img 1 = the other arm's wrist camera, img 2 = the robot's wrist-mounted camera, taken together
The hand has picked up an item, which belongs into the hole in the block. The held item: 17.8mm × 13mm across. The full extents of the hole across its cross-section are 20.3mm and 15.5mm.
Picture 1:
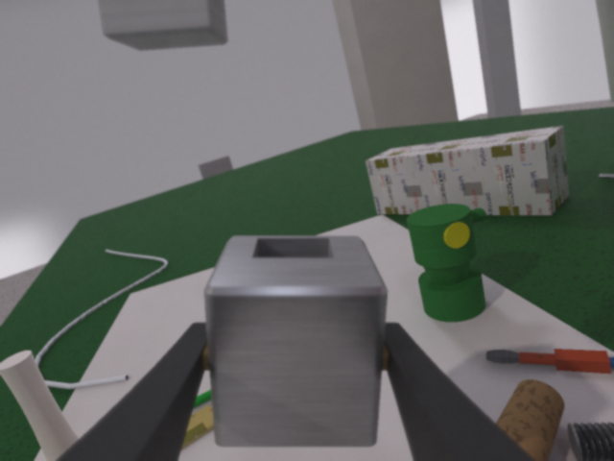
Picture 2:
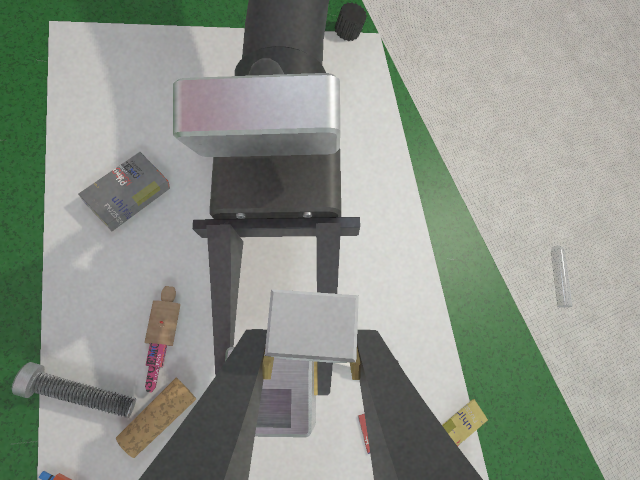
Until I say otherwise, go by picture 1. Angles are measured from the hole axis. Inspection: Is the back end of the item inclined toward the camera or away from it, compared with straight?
The back end is inclined 2.9° away from the camera.

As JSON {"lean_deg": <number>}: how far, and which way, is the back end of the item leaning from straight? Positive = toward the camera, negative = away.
{"lean_deg": -2.9}

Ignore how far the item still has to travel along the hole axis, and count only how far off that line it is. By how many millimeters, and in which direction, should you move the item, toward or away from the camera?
20.9 mm away from the camera

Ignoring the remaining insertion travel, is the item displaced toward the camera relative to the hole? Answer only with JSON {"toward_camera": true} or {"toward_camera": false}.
{"toward_camera": true}

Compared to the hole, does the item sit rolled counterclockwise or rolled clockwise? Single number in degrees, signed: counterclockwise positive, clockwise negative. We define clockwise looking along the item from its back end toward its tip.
-3.8

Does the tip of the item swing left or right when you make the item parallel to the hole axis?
left

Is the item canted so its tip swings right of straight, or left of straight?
Right

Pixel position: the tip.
x=170, y=42

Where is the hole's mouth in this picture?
x=293, y=247

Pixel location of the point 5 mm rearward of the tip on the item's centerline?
x=167, y=11

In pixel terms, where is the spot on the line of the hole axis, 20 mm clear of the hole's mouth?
x=293, y=172

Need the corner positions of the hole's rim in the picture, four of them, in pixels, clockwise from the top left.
x=257, y=238, x=328, y=238, x=333, y=257, x=252, y=257

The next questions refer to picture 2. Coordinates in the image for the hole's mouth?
x=267, y=408

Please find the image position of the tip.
x=312, y=341

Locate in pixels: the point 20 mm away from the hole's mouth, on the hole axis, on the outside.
x=260, y=410

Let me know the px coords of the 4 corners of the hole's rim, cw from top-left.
x=245, y=388, x=291, y=389, x=290, y=427, x=243, y=427

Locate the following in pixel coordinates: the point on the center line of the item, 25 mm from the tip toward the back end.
x=312, y=336

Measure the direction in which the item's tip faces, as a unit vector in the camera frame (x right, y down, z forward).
[0.01, 0.28, 0.96]

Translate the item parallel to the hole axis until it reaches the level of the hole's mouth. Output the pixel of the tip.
x=317, y=351

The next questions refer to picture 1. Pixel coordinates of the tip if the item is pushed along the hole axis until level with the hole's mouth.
x=190, y=285

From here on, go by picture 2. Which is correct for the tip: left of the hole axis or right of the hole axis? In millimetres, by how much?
21.7 mm right

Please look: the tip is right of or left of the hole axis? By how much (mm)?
21.7 mm right

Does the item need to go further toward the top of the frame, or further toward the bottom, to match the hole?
Further toward the bottom

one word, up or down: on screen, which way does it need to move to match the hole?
down
